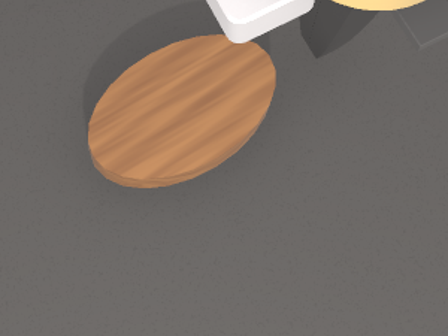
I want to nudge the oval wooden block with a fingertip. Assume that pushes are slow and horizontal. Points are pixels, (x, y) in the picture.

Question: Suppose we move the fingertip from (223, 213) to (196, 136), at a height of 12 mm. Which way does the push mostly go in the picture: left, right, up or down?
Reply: up

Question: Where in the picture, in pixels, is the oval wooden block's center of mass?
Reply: (182, 110)

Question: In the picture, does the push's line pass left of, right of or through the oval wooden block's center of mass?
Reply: Through it

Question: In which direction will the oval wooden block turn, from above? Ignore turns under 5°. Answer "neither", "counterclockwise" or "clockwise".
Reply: neither
